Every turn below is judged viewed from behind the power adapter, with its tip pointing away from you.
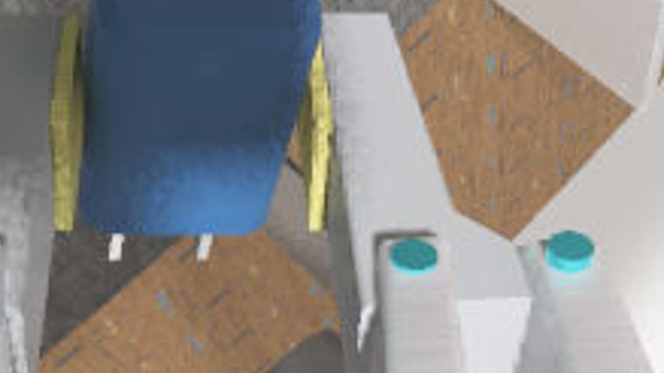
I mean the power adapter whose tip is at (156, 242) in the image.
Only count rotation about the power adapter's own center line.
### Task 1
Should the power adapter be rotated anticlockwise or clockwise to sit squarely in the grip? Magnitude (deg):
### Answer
clockwise, 4°
